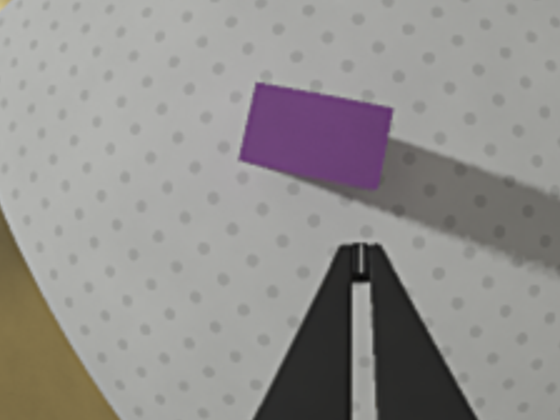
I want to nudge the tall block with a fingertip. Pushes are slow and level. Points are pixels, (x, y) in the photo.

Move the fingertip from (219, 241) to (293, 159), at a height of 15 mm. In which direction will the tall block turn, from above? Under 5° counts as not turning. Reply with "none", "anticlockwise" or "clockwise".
clockwise
